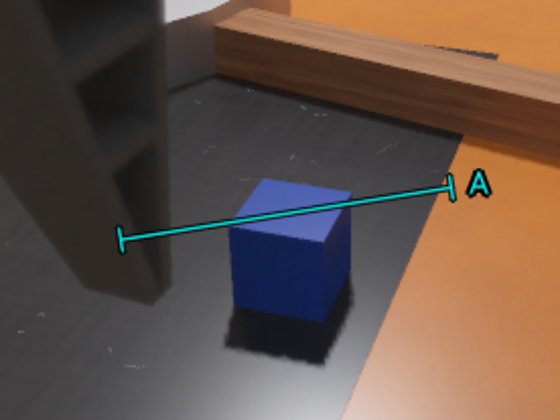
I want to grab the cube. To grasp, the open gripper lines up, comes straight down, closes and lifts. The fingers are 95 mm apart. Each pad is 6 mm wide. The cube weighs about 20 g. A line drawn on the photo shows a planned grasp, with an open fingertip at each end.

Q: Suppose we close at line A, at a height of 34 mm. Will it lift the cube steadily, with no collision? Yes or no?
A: No
